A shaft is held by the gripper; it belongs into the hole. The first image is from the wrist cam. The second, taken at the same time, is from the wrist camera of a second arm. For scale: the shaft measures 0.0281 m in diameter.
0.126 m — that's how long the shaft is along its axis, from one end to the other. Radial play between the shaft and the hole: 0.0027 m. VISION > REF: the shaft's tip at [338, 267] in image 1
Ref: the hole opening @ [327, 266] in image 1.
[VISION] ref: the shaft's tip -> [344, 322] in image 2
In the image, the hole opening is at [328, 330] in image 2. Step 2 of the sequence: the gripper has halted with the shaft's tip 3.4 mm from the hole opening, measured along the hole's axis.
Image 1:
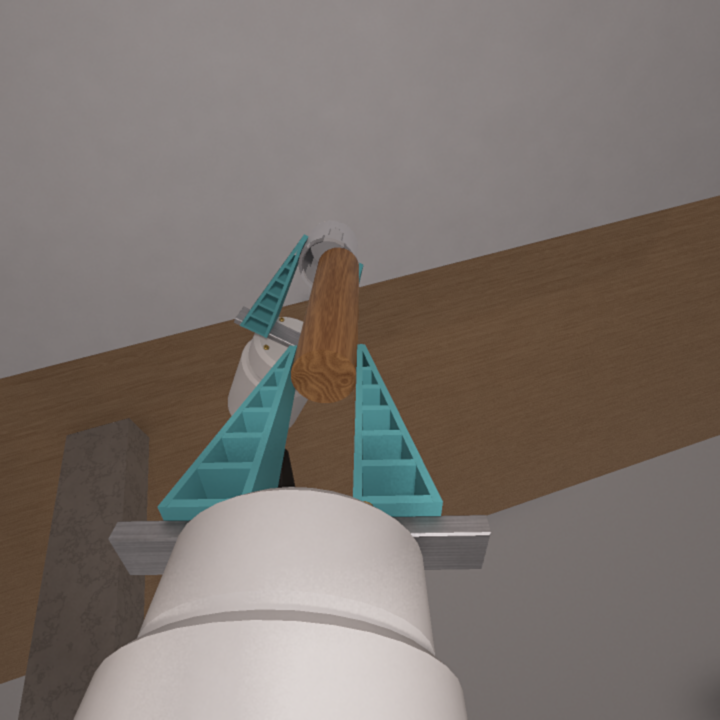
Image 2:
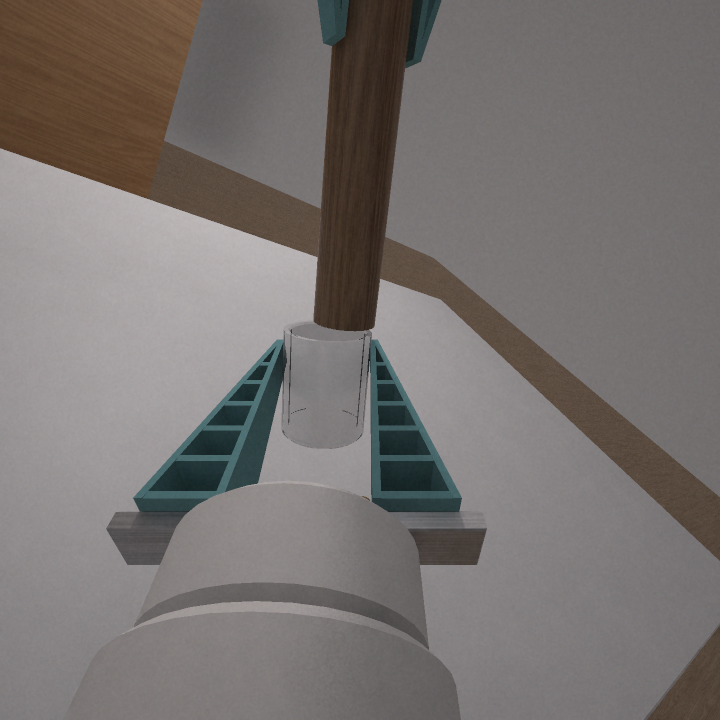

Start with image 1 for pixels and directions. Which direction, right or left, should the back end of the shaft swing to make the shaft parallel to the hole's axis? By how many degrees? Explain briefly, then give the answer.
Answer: Tip at [338, 267]
50 mm back along its center line: [334, 299]
If it were straight, that would be at [333, 296]
The difference has a component of 1.7 px right
At about 1.75 px/mm, that's 1.7 / 1.75 = 1.0 mm
Its back end leans asin(1.0 / 50) = 1° that way, so its tip points left
=> Left, 1°
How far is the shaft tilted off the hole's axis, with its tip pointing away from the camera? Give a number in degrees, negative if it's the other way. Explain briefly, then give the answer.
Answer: If it were straight, the shaft would be seen about 20° from end-on
It's seen about 21° from end-on
Its back end leans 21 - 20 = 1° away from the camera, so its tip points toward the camera
=> -1
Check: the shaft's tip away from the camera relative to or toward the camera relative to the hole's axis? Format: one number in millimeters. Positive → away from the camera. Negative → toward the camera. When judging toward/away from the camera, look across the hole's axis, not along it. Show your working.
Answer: Image 1: tip at [338, 267], hole at [327, 266]
Image 2: tip at [344, 322], hole at [328, 330]
Let g be the gap along the axis, d the offset away from image 1's camera, and s the offset to the right in image 1
s ≈ 7.4 mm
In image 1 it looks -1.3 mm out along the axis: 0.34 g + 0.94 d - 0.04 s = -1.3
In image 2 it looks 4.1 mm out along the axis: 0.97 g - 0.24 d + 0.03 s = 4.1
Solving: g = 3.4 mm, d = -2.3 mm
=> -2.3
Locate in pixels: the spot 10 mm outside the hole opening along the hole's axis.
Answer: [326, 271]
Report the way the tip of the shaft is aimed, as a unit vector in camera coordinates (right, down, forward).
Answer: [-0.01, -0.55, 0.83]
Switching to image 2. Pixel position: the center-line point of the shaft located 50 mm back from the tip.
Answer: [354, 206]
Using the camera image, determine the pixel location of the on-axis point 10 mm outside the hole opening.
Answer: [329, 308]
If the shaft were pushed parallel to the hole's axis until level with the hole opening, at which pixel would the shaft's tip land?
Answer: [343, 329]
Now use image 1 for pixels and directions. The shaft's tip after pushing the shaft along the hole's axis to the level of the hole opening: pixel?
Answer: [338, 266]
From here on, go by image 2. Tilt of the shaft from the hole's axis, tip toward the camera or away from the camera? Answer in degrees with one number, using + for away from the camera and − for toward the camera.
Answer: 2
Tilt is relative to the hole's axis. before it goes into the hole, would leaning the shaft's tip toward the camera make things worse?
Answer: no
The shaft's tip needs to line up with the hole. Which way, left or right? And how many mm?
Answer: Left, 6.9 mm
